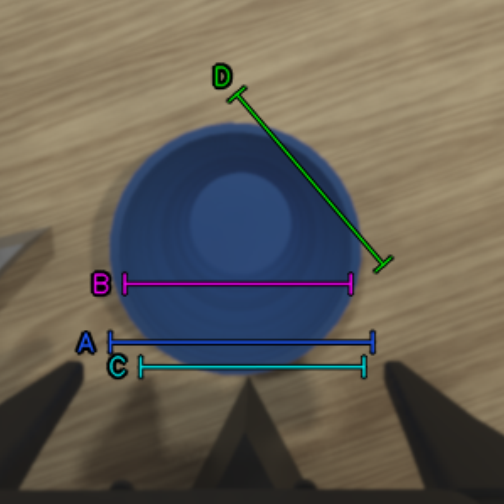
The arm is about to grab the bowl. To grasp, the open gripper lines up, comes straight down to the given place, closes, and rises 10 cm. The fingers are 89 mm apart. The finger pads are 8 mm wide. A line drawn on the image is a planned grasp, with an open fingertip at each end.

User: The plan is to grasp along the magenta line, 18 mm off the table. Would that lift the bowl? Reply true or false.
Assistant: true
